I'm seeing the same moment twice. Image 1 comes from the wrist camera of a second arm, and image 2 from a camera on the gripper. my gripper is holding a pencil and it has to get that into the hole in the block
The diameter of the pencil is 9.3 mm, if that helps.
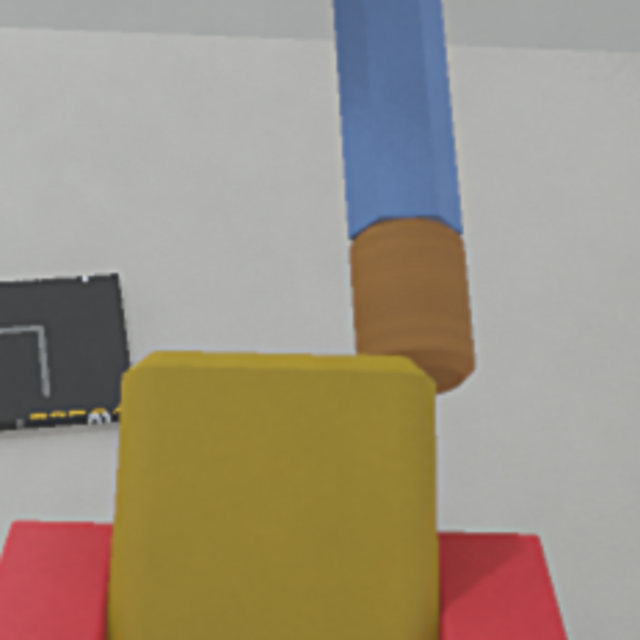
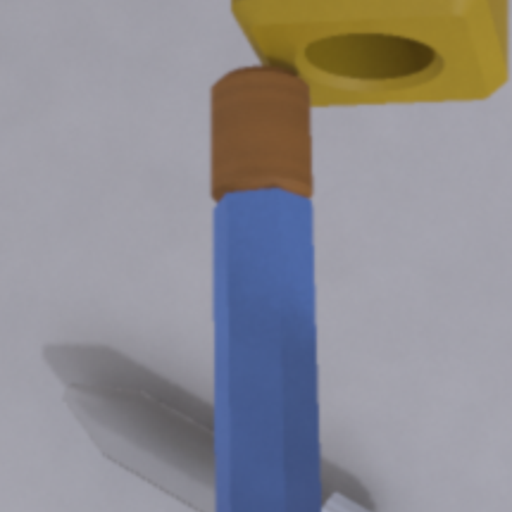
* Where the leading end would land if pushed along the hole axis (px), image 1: [417, 399]
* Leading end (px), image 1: [417, 382]
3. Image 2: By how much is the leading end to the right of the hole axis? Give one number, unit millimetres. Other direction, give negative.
-10.1
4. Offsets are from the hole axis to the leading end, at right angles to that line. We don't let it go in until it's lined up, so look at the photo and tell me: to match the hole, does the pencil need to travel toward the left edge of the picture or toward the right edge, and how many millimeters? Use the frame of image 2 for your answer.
Toward the right edge, 10.1 mm
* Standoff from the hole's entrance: 1.4 mm
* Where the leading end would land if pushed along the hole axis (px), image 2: [260, 67]
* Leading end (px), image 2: [259, 81]
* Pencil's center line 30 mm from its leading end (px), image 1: [390, 40]
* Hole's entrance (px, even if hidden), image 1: [283, 396]
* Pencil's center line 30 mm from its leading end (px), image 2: [266, 397]
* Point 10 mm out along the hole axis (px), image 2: [366, 165]
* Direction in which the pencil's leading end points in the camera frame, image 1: [0.04, 0.87, -0.49]
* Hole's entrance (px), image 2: [369, 63]
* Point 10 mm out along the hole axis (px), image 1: [286, 275]
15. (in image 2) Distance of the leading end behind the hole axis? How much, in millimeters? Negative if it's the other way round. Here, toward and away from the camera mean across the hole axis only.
2.0
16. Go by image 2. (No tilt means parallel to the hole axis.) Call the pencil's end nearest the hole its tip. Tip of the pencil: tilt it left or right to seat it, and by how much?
Right by 3.8°
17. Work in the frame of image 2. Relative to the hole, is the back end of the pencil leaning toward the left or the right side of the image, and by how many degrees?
Toward the right side, 3.8 degrees
